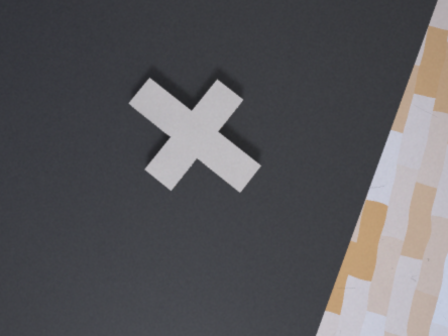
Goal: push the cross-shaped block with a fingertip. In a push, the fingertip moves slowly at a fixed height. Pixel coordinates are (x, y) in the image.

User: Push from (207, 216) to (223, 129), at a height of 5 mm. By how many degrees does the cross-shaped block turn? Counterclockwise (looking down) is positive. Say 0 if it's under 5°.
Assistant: 39
